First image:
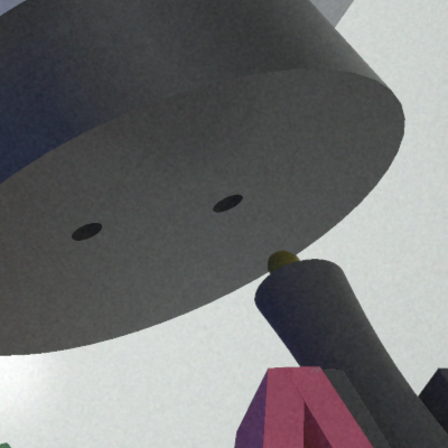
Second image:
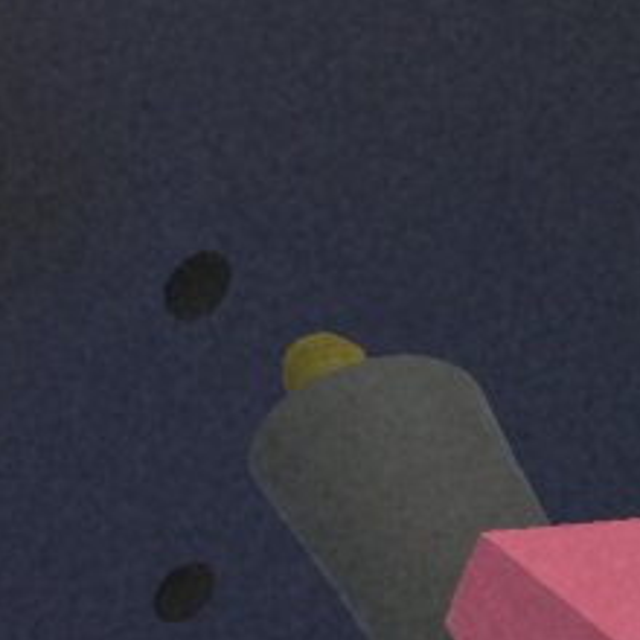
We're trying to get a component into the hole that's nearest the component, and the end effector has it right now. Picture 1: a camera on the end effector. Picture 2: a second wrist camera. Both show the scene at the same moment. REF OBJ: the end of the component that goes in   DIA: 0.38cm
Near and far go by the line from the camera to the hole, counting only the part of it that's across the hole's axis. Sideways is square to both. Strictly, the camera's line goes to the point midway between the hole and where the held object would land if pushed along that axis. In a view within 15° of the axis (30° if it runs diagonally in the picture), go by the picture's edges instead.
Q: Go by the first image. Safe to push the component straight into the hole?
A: No. Swing the component's rear end 21° further from the camera, pivoting on its leading end. Move the component 1.7 mm to the left. Then guide it straight in.
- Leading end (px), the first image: (279, 258)
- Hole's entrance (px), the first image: (227, 203)
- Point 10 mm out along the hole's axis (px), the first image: (269, 269)
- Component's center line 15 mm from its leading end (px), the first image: (343, 360)
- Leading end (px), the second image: (314, 354)
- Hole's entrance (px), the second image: (197, 286)
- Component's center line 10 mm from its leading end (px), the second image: (418, 521)
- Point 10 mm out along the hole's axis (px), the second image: (340, 382)
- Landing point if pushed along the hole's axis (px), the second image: (183, 267)
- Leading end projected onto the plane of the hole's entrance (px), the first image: (240, 197)
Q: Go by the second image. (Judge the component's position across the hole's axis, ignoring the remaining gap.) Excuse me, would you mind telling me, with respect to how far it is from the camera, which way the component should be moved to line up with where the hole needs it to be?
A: Farther from the camera
